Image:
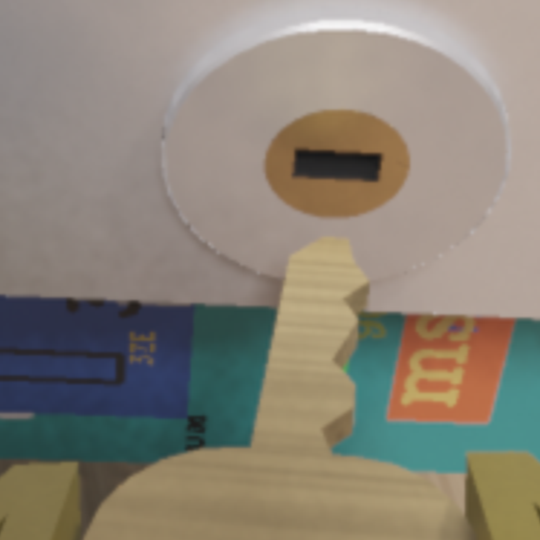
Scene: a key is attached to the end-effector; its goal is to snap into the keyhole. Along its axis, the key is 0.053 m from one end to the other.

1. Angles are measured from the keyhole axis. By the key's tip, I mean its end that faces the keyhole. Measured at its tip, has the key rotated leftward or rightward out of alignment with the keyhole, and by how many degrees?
Rightward, 8°

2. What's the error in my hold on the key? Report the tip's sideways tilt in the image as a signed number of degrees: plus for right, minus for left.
8°

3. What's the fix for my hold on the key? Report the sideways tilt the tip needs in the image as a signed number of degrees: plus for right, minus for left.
-8°

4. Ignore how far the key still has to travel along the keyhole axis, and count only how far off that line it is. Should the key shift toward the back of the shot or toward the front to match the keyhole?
Toward the front

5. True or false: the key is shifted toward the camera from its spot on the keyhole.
False

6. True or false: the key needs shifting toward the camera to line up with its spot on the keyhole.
True

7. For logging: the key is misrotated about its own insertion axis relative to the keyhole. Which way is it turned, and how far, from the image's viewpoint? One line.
counterclockwise 5 degrees

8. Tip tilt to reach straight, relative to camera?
7° toward the camera.

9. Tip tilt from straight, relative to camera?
7° away from the camera.
